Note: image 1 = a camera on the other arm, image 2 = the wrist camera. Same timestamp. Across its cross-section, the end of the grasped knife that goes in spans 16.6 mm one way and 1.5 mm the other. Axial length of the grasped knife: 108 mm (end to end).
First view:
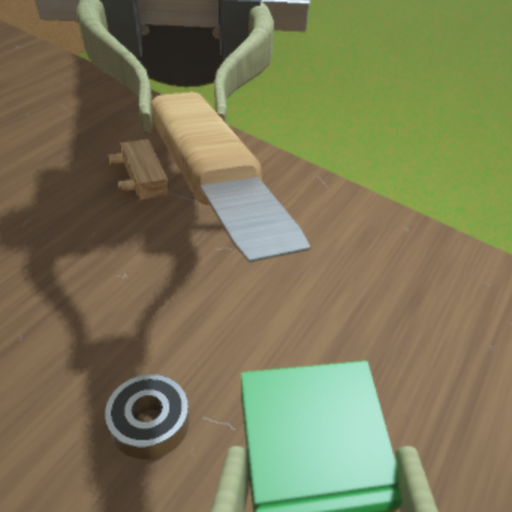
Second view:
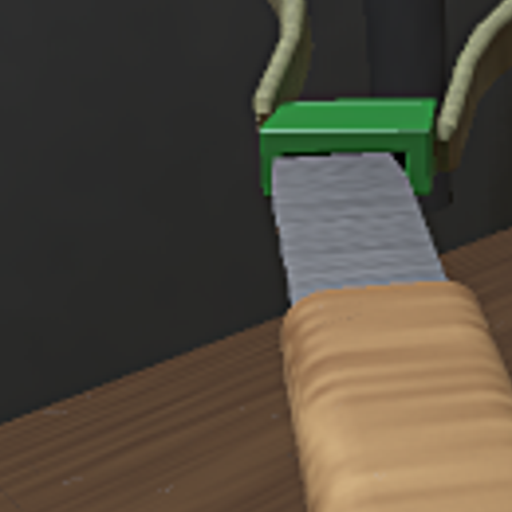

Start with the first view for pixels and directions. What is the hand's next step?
Tilt the grasped knife's rear end 15° right and 13° closer to the camera, pivoting on its leading end. Shift the grasped knife 6.6 mm farther from the camera. Then push it straight in.
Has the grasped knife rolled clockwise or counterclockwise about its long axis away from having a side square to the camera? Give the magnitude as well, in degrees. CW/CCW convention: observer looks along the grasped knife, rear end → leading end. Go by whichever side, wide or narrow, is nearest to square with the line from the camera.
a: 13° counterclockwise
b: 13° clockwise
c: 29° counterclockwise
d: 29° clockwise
c
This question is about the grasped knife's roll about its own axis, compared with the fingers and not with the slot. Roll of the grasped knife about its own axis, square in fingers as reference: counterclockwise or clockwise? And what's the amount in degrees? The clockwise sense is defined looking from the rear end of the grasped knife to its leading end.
Clockwise, 3°
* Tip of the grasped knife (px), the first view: x=280, y=254
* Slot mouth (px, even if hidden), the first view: x=302, y=377
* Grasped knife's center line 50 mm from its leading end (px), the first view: x=220, y=169
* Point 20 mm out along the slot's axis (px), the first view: x=288, y=301
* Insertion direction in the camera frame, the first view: [0.17, 0.81, -0.57]
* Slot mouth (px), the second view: x=345, y=163
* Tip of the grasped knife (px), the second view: x=331, y=157
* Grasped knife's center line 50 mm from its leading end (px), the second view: x=396, y=387
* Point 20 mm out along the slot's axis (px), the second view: x=331, y=193
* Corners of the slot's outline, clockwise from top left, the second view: x=285, y=154, x=405, y=153, x=406, y=172, x=286, y=173
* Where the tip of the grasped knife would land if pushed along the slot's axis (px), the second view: x=351, y=119
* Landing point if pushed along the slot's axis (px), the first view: x=300, y=362
